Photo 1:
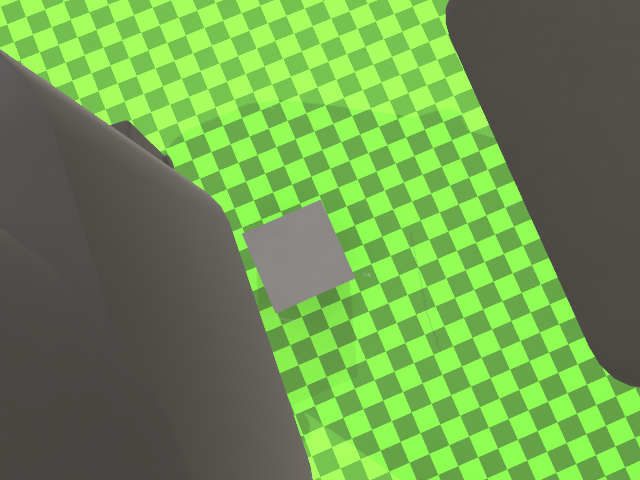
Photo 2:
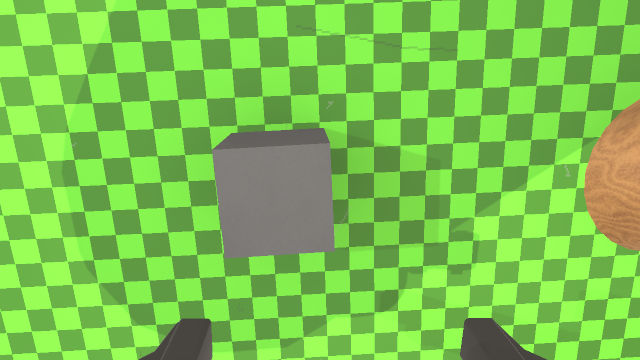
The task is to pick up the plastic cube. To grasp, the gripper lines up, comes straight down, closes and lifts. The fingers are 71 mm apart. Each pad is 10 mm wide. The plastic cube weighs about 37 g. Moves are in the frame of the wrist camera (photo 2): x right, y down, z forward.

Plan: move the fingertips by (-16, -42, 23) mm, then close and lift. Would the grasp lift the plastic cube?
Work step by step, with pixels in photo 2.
Open fingertips: (182, 188) and (391, 191)
Their height above the table: 19 mm
Way in: clear.
The fingers overlap it by 15 mm from their tips.
Width at the pads: 34 mm
Once gripped, the pads press on it head-on.
Weight: about 37 g
Center of mass: (278, 187), 1 mm horizontally from the middle of where it's gripped
The pads can hold that.
Answer: Yes
